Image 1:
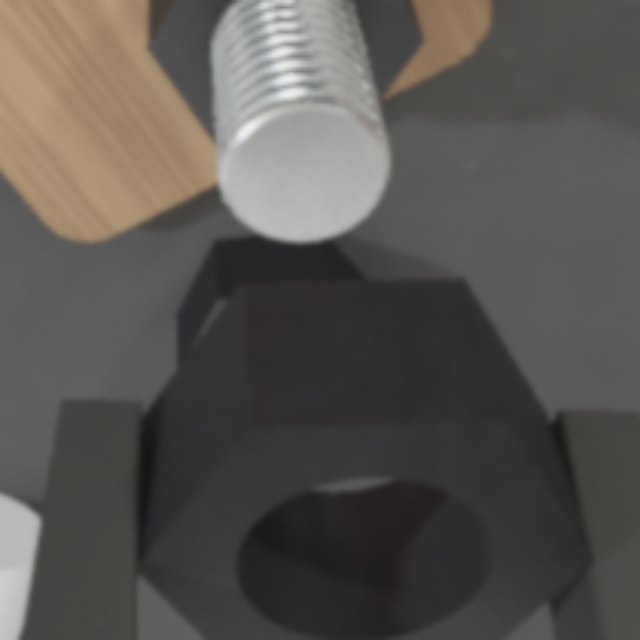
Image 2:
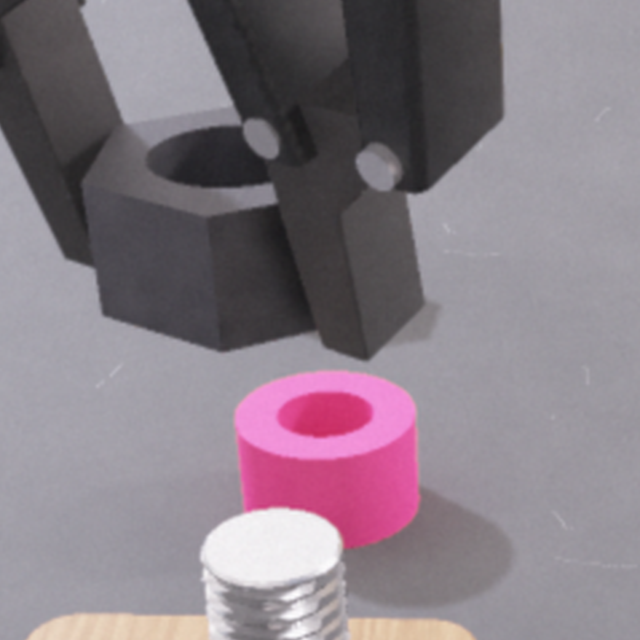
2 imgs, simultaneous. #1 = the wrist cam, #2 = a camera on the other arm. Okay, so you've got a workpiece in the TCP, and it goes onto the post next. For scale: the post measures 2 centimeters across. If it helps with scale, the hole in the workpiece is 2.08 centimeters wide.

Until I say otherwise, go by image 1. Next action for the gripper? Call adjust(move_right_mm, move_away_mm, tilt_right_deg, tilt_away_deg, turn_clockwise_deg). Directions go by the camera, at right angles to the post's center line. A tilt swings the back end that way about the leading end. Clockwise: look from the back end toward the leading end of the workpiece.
adjust(0.0, 0.0, 0, 0, 0)
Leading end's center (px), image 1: (341, 415)
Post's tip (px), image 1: (305, 177)
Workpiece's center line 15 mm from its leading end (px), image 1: (360, 545)
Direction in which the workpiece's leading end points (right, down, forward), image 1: [0.01, -0.63, 0.78]
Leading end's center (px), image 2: (246, 286)
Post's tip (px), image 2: (271, 544)
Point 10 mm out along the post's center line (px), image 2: (265, 481)
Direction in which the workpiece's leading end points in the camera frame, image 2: [-0.01, 0.82, 0.57]
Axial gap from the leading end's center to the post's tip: 0.0382 m
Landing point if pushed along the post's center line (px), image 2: (271, 544)
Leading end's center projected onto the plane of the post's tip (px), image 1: (305, 177)
